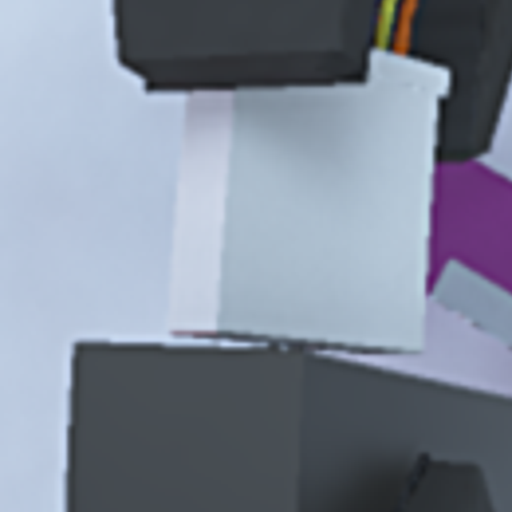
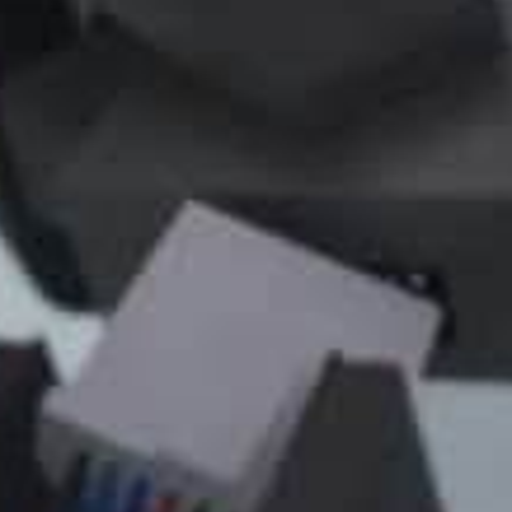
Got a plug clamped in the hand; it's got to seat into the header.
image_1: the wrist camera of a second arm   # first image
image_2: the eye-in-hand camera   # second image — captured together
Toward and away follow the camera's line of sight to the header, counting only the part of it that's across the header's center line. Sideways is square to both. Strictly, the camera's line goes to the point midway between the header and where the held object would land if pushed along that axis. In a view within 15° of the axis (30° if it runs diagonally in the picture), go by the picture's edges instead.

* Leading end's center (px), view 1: (298, 346)
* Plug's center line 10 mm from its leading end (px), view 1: (306, 208)
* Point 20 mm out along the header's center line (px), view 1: (354, 100)
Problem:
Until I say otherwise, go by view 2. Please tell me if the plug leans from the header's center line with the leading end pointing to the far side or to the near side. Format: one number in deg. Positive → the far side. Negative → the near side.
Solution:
-1
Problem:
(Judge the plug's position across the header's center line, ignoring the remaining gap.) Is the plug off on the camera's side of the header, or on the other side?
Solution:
the camera's side
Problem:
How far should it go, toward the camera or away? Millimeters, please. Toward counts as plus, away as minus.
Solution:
-3 mm
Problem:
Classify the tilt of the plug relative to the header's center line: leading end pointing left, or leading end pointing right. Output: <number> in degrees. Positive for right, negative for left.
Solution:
2
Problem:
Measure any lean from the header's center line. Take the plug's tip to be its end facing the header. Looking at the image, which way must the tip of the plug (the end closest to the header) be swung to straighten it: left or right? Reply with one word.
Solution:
left
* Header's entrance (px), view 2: (322, 301)
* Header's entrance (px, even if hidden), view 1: (333, 373)
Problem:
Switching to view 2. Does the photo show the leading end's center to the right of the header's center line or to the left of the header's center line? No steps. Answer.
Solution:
Left
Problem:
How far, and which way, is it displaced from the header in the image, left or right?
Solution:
2 mm left
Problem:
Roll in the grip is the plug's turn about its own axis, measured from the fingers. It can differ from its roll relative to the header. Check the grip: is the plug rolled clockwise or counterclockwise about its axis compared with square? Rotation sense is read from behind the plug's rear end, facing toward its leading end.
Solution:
Clockwise
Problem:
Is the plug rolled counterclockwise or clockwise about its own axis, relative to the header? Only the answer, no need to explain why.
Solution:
Clockwise
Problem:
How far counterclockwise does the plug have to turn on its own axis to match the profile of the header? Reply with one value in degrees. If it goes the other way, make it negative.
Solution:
26
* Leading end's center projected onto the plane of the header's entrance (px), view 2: (315, 266)
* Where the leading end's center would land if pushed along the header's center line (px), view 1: (296, 372)
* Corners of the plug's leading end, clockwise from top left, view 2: (191, 197), (443, 305), (422, 367), (177, 262)
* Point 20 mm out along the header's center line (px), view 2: (228, 501)
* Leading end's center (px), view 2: (307, 283)
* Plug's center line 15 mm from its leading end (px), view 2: (227, 432)
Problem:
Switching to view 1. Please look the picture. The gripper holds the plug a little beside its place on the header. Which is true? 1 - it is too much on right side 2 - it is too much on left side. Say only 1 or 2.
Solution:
2
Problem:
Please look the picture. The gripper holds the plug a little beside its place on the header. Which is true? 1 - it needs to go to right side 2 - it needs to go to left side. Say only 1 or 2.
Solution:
1
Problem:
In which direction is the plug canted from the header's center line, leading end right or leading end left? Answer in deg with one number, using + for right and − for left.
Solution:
1
